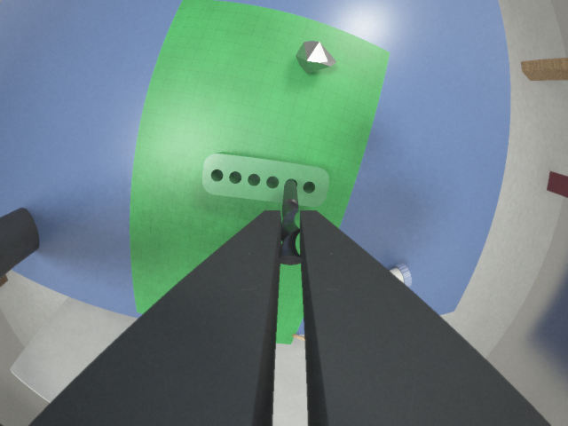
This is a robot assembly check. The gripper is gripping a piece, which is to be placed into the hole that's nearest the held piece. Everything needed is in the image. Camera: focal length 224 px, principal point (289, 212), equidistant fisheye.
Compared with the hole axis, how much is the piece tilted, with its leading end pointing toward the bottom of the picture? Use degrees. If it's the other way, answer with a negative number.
-4
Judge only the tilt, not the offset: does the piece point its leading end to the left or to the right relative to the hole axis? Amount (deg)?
7° right
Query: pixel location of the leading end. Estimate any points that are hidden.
(290, 186)
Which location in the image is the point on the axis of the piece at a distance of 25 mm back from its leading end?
(290, 196)
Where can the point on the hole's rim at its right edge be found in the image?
(297, 184)
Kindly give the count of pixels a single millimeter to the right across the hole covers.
1.2
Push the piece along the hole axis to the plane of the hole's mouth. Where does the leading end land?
(289, 184)
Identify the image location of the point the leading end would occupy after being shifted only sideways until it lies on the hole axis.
(292, 187)
